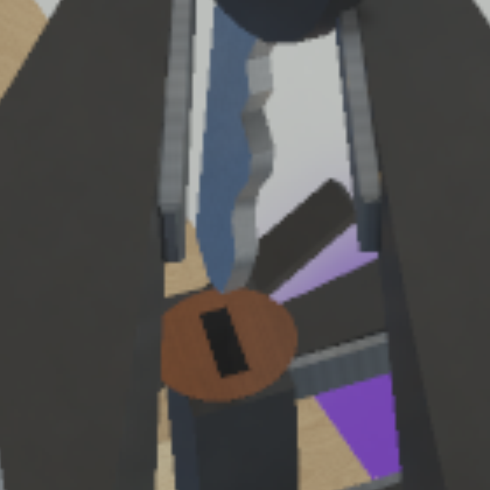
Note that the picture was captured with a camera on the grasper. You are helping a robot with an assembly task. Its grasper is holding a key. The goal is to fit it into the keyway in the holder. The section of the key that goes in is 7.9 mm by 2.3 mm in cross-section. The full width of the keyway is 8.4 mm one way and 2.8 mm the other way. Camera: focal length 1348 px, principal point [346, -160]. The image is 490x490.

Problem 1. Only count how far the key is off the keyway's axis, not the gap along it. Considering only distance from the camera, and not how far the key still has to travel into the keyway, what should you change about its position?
Move it farther from the camera
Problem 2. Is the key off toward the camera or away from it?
toward
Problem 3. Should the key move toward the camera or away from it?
away
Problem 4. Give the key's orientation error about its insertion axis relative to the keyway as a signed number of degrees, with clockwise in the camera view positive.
-15°
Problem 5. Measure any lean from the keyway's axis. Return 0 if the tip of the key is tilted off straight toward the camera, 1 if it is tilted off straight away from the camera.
0
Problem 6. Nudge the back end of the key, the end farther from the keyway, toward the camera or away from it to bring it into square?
Toward the camera
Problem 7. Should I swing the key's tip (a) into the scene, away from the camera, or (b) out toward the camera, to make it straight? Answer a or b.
a
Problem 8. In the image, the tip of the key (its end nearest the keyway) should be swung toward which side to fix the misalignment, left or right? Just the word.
right
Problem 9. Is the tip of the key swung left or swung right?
It's swung left.
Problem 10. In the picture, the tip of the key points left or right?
left
